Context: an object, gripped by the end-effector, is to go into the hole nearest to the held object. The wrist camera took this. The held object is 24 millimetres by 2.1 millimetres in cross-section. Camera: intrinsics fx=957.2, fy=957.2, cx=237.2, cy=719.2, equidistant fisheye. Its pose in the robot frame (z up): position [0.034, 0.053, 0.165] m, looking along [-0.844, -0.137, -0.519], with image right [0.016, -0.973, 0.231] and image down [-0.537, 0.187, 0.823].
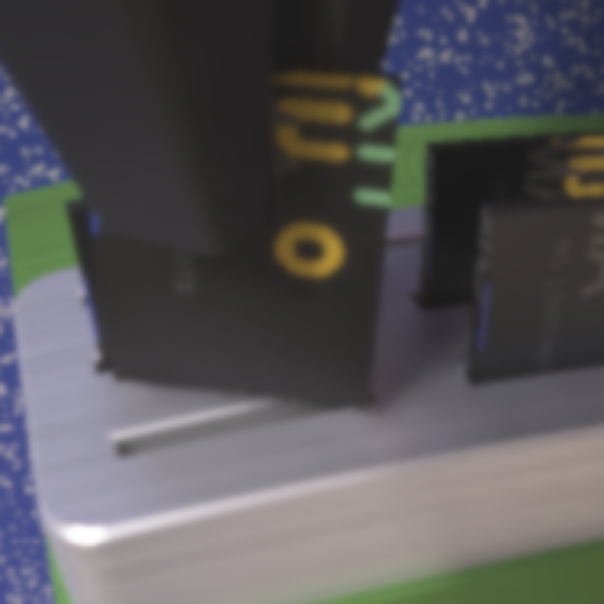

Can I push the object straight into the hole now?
No. Swing the object's tail end 4° left, pivoting on its leading end. Roll it 25° counterclockwise, as seen from its tail end. Then push it straight in.

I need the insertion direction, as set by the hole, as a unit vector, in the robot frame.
[-0.99, -0.10, 0.00]

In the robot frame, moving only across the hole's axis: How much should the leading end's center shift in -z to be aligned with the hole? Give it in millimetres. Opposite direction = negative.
-0.3

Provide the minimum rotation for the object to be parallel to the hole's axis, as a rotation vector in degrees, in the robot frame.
[0, 1, 4]

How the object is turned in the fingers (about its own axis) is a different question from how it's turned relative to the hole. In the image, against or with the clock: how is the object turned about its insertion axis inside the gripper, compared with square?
against the clock

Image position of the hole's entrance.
[242, 416]

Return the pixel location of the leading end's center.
[240, 388]

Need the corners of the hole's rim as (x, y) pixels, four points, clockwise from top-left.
[114, 436], [361, 383], [370, 400], [118, 455]

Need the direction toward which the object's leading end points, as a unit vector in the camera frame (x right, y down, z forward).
[0.01, 0.52, 0.86]

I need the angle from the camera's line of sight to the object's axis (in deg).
51

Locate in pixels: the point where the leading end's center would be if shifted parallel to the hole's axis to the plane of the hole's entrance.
[242, 415]

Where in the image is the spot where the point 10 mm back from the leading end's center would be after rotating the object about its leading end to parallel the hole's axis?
[230, 301]
